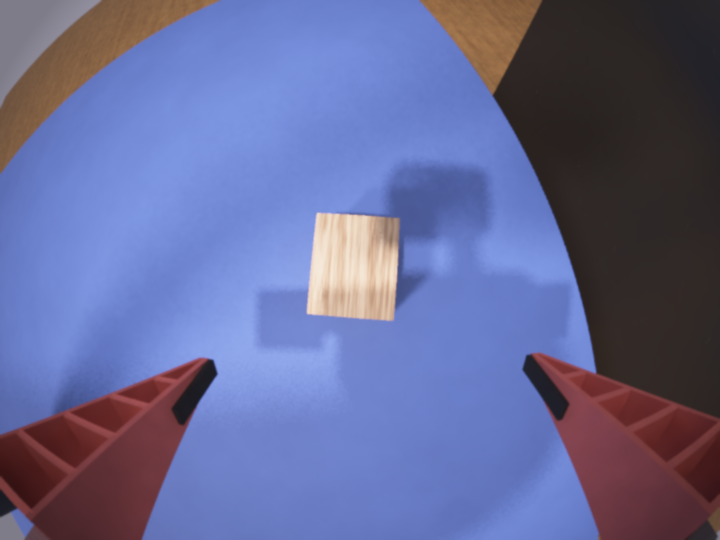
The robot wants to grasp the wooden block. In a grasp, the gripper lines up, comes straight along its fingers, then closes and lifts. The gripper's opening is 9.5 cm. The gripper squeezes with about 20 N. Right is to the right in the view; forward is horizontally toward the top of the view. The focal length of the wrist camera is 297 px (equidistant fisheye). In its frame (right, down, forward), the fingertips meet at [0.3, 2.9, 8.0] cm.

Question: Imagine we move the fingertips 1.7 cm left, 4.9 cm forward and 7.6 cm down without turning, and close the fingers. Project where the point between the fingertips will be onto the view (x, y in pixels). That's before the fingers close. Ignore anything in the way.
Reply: [338, 251]

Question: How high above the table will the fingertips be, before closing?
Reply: 3.2 cm

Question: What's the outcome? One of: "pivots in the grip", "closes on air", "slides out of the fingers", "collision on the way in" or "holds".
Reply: holds

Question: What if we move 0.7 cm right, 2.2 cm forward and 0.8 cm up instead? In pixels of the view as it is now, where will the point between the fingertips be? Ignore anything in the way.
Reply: [398, 295]

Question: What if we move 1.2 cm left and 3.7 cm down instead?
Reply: [339, 353]

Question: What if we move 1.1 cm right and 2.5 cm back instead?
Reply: [405, 451]

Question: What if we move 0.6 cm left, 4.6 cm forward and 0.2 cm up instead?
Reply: [350, 210]

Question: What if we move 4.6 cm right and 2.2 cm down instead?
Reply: [491, 354]

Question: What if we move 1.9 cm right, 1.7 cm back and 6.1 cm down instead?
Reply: [407, 379]

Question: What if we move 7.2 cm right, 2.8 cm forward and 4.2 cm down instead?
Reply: [523, 283]

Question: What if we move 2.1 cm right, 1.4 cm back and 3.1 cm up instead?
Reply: [472, 466]
